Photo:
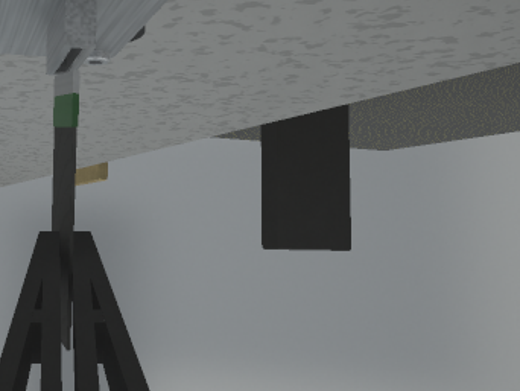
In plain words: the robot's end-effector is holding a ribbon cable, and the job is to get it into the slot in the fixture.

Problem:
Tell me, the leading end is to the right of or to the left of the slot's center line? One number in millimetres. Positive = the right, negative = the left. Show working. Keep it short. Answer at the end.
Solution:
Leading end at (66, 73), slot at (68, 61)
Gap along the axis ≈ 1.8 mm
Pushed straight in, it lands at (66, 64)
Its miss has a component of 2.4 px to the left
Scale that way ≈ 5.35 px/mm
Offset = 2.4 / 5.35 = 0.4 mm
Final answer: -0.4

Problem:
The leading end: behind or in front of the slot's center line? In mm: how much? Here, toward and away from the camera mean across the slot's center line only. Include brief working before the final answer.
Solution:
Leading end at (66, 73), slot at (68, 61)
Gap along the axis ≈ 1.8 mm
Pushed straight in, it lands at (66, 64)
Its miss has a component of 2.6 px away from the viewer
Scale that way ≈ 1.33 px/mm
Offset = 2.6 / 1.33 = 2.0 mm
Final answer: Behind, 2.0 mm

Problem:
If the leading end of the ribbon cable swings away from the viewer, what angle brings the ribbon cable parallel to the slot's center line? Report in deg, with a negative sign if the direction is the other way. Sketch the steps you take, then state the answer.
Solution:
If it were straight, the ribbon cable would be seen about 77° from end-on
It's seen about 86° from end-on
Its rear end leans 86 - 77 = 9° away from the viewer, so its leading end points toward the viewer
Final answer: 9

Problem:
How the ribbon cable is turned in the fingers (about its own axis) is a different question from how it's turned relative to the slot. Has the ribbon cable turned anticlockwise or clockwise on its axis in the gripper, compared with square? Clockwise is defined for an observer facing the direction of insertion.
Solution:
Clockwise

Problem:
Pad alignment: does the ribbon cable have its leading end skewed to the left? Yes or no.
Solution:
No

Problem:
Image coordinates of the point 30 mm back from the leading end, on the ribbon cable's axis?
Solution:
(61, 231)

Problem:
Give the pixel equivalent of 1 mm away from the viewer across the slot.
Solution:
1.4

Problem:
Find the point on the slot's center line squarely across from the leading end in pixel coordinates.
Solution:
(68, 71)
